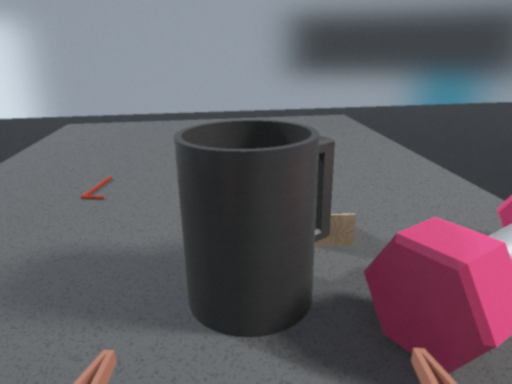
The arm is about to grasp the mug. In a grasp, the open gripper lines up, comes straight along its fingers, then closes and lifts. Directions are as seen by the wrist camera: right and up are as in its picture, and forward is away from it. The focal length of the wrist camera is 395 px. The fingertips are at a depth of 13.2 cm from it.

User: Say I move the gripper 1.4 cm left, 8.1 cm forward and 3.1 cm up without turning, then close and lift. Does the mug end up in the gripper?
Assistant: Yes.

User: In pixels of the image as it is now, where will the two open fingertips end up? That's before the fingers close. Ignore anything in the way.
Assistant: (142, 235) and (326, 234)
